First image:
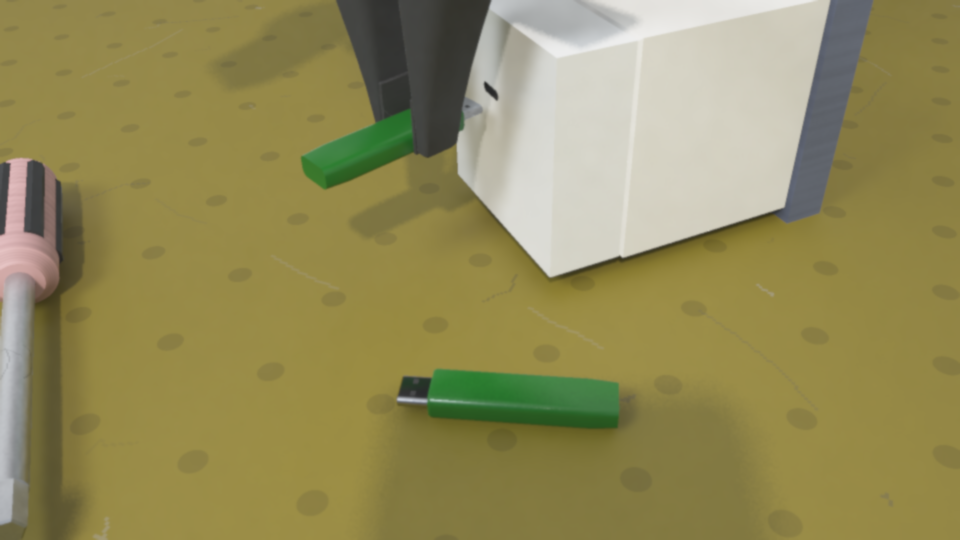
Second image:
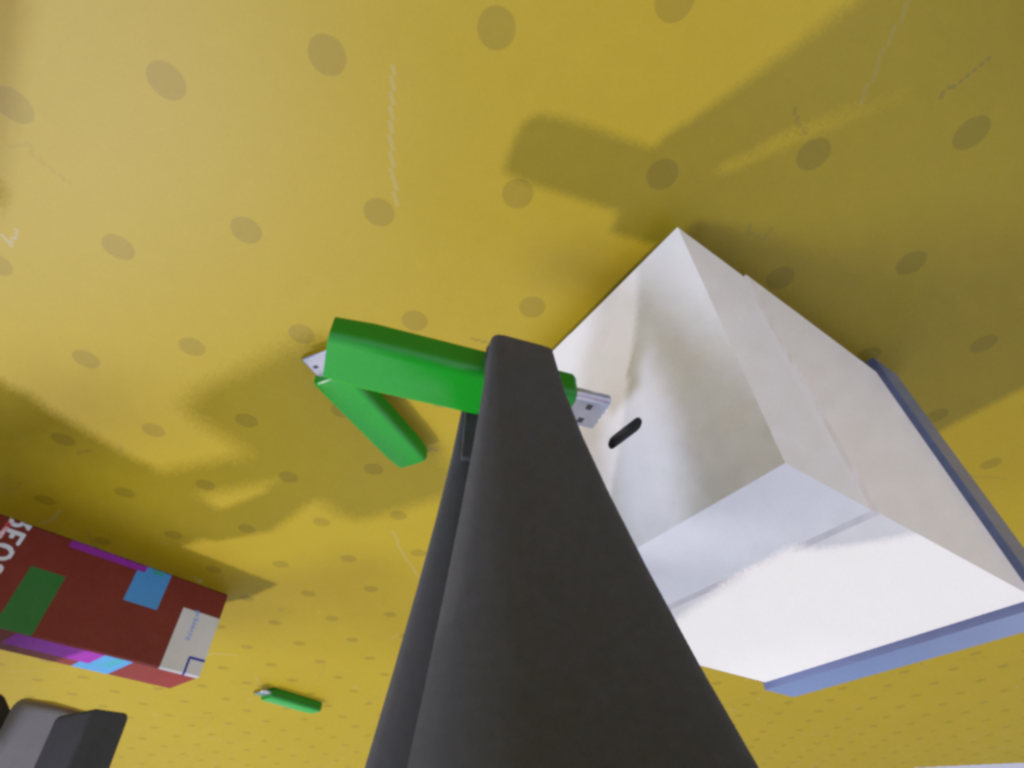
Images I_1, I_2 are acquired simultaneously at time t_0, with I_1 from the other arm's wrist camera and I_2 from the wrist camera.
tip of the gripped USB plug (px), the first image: (472, 104)
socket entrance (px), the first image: (490, 91)
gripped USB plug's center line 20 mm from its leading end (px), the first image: (409, 131)
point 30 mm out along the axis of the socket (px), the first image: (378, 116)
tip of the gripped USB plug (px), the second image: (601, 412)
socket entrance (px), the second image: (624, 433)
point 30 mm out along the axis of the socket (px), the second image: (482, 364)
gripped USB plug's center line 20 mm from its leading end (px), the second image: (493, 386)
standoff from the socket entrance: 5 mm
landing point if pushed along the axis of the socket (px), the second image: (622, 422)
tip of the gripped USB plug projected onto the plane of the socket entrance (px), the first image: (491, 99)

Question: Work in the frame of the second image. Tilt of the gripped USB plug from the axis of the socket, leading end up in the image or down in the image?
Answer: up

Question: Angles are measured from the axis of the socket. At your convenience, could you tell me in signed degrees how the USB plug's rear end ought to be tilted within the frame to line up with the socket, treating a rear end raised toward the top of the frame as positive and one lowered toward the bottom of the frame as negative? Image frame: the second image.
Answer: +11.8°

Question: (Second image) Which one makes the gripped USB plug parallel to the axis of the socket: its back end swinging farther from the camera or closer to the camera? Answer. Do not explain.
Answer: closer

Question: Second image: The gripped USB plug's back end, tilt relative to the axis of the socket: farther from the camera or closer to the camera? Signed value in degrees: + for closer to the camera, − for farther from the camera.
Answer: -11.0

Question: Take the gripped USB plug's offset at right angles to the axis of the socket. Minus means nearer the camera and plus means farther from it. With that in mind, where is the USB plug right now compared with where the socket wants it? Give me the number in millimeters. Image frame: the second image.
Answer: +2 mm

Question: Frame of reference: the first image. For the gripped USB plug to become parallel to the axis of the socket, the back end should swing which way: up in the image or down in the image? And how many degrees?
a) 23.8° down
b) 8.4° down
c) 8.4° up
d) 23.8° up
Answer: c
